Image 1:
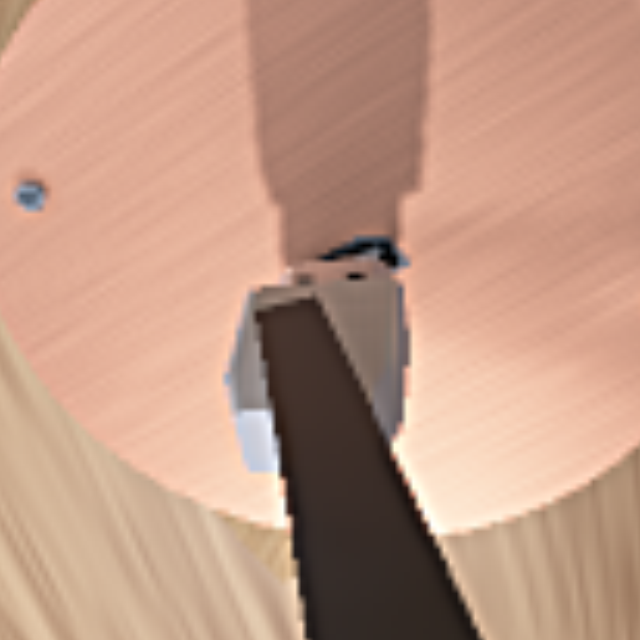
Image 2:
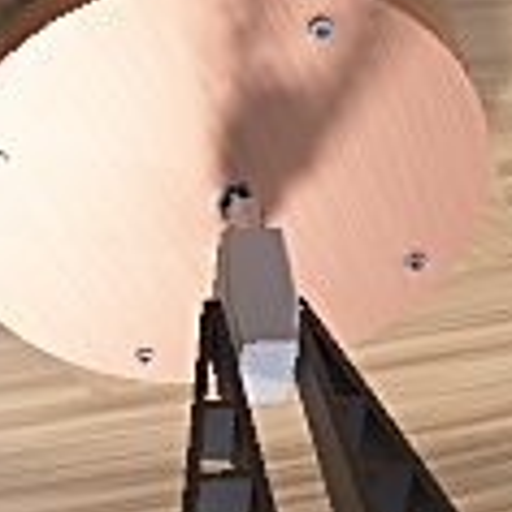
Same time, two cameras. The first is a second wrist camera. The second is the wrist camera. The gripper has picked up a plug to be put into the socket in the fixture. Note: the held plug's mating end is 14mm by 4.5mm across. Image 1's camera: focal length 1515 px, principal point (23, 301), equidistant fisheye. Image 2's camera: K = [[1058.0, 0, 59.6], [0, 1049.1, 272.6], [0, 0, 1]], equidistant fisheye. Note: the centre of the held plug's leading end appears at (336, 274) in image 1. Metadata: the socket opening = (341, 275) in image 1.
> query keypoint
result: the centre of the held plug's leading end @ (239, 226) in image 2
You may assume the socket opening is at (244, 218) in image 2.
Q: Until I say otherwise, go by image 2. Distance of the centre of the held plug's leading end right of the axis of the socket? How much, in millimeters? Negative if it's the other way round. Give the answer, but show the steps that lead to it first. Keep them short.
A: Tip at (239, 226), socket at (244, 218)
Gap along the axis ≈ 1.6 mm
Pushed straight in, it lands at (237, 220)
Its miss has a component of 6.7 px left
Scale that way ≈ 5.92 px/mm
Offset = 6.7 / 5.92 = 1.1 mm
=> -1.1

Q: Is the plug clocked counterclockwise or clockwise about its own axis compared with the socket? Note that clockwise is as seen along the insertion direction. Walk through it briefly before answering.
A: Across its tip, its midline runs from (225, 226) to (252, 226)
Matched to the socket, that would run from (226, 231) to (251, 222)
So it's rolled about 27° clockwise
=> clockwise
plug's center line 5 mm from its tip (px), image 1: (332, 297)
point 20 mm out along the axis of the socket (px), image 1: (324, 372)
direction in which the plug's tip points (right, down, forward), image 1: [0.26, -0.55, 0.79]
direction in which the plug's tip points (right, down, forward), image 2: [-0.01, -0.72, 0.69]
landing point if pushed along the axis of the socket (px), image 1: (337, 267)
